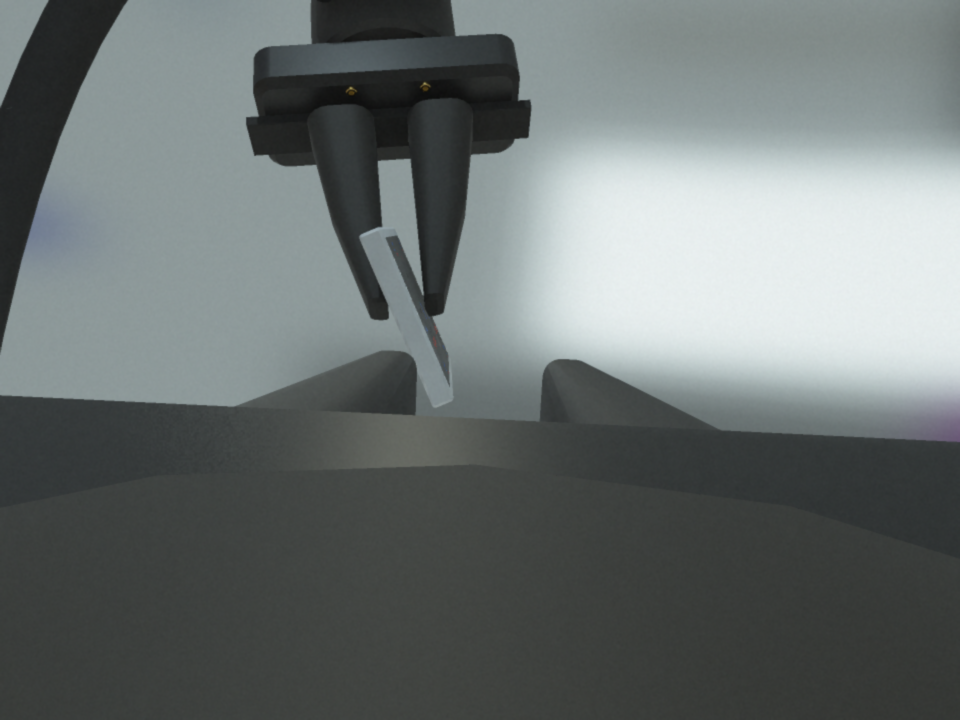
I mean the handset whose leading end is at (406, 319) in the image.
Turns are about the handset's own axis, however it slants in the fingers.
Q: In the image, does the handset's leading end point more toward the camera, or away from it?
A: Toward

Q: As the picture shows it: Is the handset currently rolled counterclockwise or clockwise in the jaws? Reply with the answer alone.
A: Counterclockwise
